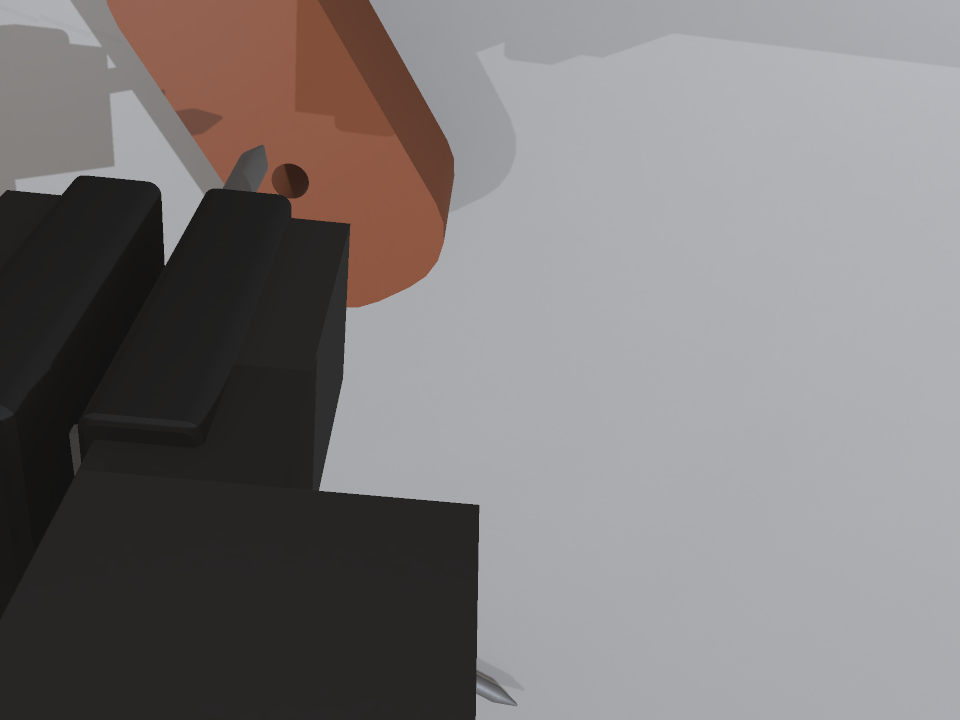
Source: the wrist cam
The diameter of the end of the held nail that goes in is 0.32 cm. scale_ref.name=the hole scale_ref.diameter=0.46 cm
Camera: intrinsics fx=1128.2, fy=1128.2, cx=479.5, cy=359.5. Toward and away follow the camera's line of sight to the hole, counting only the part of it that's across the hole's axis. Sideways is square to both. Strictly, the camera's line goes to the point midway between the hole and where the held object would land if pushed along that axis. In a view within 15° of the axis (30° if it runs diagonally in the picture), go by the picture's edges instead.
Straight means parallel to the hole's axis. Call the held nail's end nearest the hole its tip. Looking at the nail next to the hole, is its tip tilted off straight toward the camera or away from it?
Its tip is tilted off toward the camera.
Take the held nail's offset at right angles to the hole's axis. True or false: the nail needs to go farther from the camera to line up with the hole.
True
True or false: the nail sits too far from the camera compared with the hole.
False
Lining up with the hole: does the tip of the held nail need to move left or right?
right
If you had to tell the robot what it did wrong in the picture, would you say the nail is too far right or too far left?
I'd say it's too far left.
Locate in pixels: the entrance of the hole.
[290, 181]
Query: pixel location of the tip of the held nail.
[262, 146]
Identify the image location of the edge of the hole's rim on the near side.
[298, 166]
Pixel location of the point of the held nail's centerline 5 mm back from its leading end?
[252, 165]
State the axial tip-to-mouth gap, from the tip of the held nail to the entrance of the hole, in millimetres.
11.8 mm
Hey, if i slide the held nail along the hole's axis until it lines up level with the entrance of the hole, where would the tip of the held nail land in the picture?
[282, 111]
